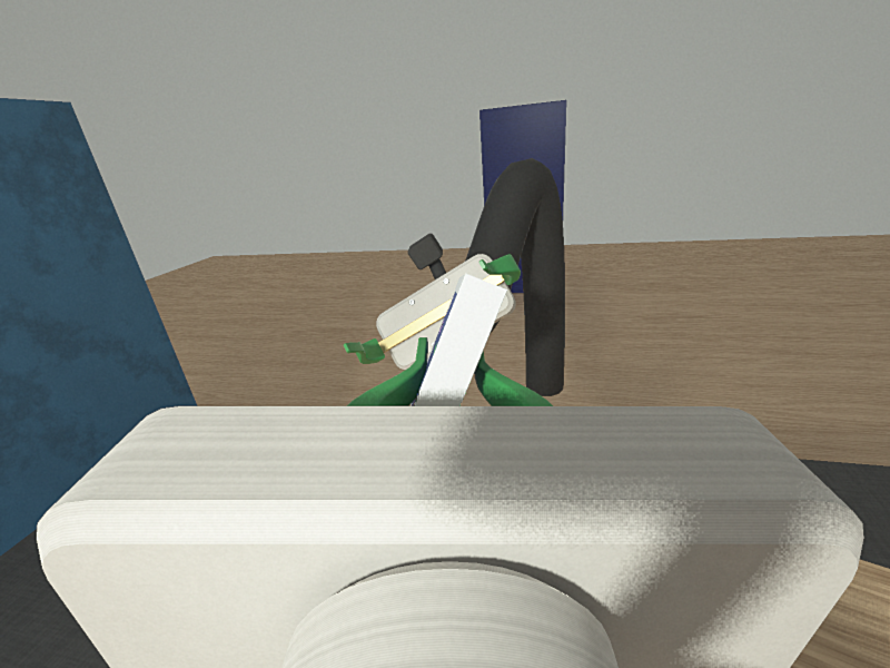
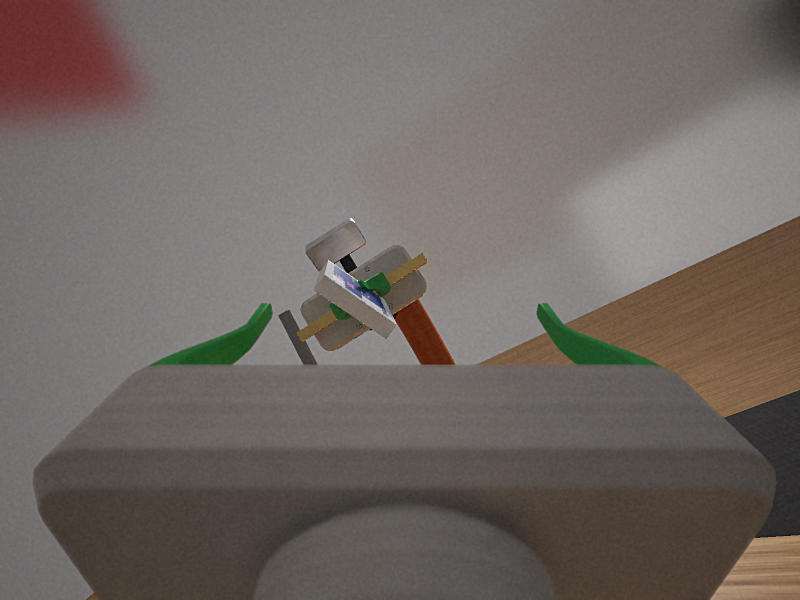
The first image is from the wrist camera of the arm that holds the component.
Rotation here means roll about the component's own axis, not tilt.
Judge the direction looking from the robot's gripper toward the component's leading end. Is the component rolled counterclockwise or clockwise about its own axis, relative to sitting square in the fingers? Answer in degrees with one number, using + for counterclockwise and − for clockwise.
-21

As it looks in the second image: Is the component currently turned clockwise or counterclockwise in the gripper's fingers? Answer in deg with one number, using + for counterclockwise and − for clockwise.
21
